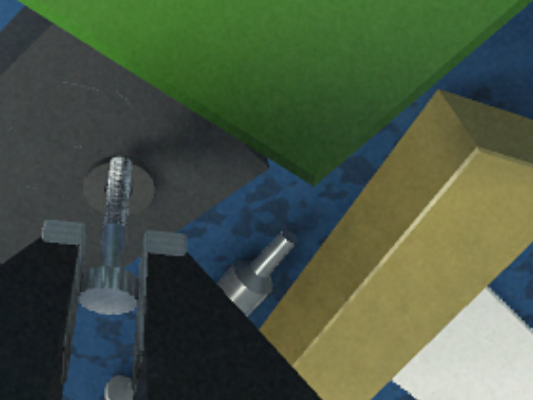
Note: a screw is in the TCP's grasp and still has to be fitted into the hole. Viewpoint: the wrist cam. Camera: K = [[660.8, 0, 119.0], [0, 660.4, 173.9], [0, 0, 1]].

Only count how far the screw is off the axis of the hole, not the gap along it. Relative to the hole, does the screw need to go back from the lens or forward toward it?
Back from the lens, 7.9 mm.

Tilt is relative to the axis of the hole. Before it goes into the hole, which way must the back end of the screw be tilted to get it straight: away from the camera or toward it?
The back end must be tilted 14.5° toward the camera.

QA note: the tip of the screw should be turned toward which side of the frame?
Left
